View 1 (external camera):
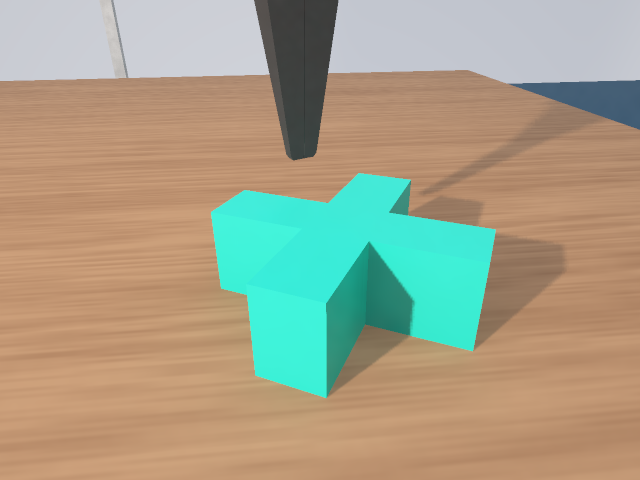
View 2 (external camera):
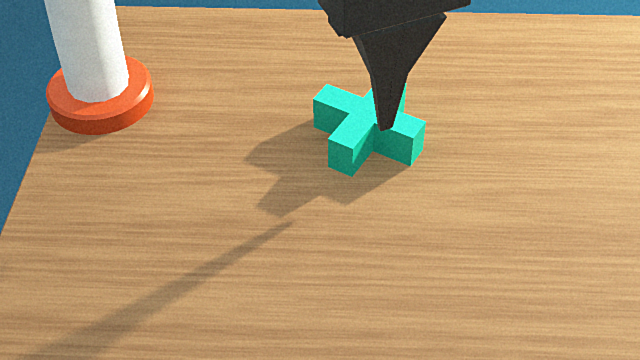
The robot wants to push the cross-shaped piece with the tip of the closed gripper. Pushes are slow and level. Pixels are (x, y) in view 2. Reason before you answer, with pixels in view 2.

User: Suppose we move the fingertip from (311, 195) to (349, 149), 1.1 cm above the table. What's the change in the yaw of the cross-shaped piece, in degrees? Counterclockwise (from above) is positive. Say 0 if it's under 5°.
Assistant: Center of mass: (367, 124)
Looking along the push, its line passes 0.1 cm left of the center of mass.
That leaves almost no lever to turn it.
Answer: 0
